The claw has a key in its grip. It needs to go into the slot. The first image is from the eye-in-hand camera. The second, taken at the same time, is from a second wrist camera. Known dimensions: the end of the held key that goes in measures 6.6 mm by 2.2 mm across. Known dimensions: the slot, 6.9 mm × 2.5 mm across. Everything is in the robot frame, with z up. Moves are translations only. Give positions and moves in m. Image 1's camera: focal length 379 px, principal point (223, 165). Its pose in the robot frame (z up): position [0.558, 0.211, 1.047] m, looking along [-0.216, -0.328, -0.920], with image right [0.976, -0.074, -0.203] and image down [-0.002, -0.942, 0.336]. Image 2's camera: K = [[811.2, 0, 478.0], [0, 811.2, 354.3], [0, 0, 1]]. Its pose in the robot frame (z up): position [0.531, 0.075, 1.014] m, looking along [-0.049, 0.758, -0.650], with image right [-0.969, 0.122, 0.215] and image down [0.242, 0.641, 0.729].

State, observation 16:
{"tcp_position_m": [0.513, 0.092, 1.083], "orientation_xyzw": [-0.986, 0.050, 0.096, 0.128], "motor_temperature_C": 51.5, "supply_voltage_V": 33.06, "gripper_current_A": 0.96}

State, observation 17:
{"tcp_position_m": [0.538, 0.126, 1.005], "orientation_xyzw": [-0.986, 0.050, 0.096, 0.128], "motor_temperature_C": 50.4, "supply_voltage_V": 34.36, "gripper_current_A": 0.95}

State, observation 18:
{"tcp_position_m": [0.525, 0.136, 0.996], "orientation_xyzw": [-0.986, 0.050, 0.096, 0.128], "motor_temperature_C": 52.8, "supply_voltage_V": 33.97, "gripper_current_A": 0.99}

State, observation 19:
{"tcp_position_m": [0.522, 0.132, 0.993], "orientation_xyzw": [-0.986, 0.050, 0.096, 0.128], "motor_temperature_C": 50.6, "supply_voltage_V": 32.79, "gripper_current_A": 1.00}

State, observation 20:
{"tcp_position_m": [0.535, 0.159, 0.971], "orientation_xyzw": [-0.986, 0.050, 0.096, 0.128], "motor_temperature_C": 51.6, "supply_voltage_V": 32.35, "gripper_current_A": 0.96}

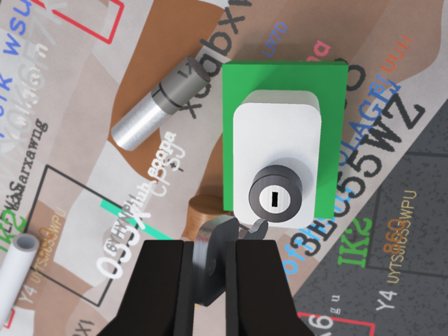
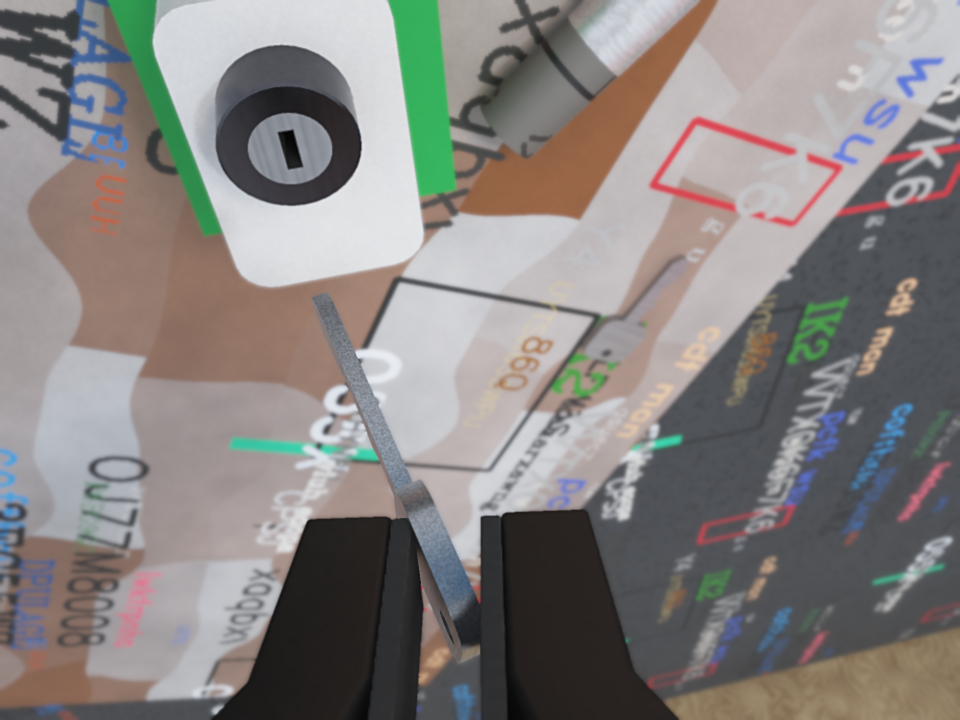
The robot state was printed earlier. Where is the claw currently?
[0.535, 0.159, 0.971]
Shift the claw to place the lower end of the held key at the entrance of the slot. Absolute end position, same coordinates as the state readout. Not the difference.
[0.536, 0.155, 0.941]
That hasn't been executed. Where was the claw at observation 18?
[0.525, 0.136, 0.996]
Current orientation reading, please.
[-0.986, 0.050, 0.096, 0.128]
